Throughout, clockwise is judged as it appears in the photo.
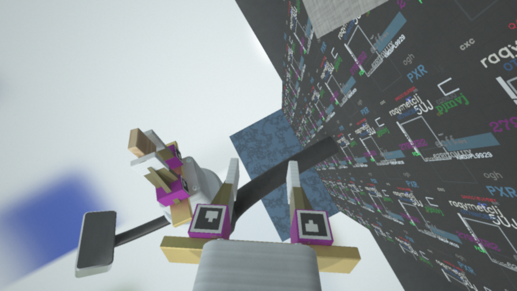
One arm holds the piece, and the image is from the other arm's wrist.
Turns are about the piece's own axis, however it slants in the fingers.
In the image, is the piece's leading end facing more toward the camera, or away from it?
Toward

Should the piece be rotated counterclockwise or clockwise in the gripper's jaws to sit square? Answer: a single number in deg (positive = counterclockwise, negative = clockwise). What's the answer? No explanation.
+8
